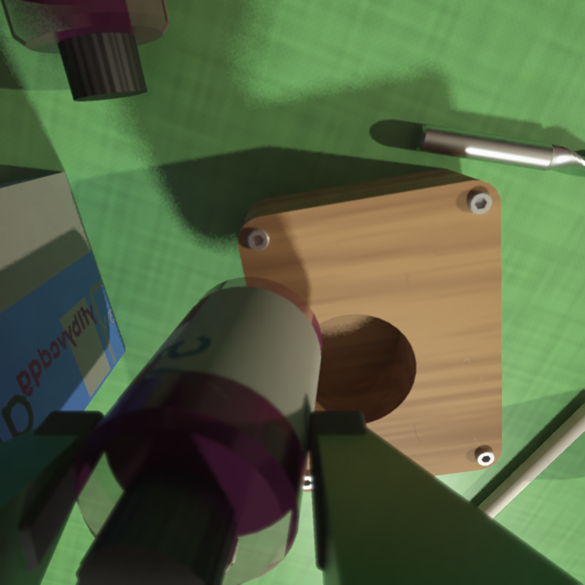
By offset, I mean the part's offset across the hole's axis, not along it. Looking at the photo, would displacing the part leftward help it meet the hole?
No
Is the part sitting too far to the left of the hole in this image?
Yes
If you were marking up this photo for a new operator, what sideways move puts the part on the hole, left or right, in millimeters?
Right, 25 mm
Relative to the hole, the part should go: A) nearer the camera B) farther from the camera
B
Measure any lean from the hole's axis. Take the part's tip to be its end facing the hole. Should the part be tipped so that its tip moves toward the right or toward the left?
Its tip should move toward the left.
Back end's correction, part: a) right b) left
a
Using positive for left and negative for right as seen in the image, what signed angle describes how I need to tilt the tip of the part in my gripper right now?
7°
